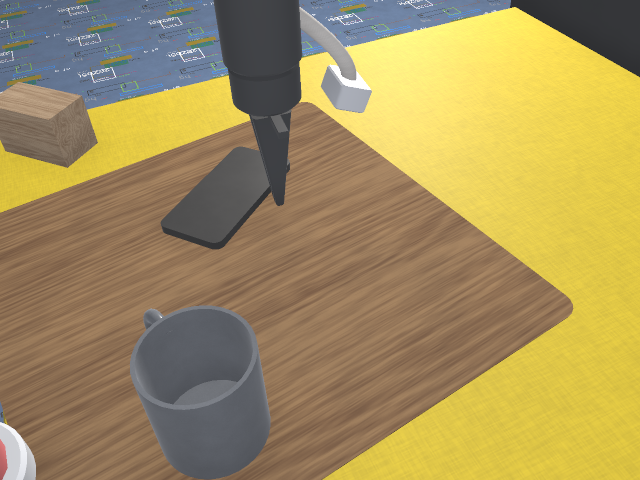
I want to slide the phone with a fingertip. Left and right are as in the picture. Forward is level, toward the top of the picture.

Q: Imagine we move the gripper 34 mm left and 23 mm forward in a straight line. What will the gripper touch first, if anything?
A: The phone
